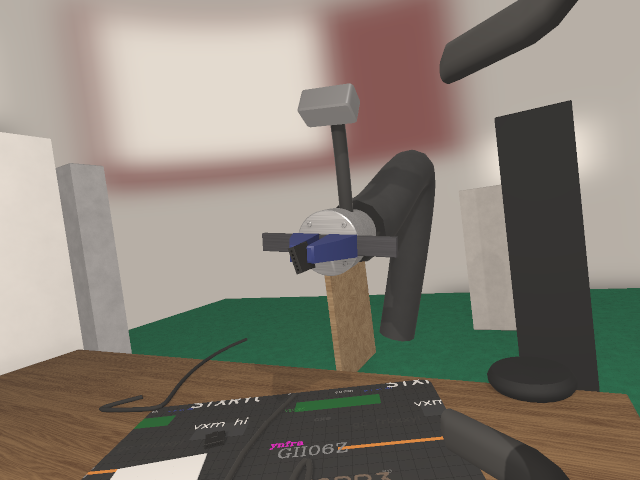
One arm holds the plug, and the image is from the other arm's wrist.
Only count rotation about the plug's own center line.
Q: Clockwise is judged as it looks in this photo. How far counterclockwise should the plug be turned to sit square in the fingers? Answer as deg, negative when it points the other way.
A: -19
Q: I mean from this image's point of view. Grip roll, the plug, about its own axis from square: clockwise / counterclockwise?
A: Counterclockwise
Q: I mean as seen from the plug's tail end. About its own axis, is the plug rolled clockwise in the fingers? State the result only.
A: Yes
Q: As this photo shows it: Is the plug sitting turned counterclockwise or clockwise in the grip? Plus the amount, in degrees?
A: 19° counterclockwise
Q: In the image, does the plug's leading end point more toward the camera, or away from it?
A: Toward
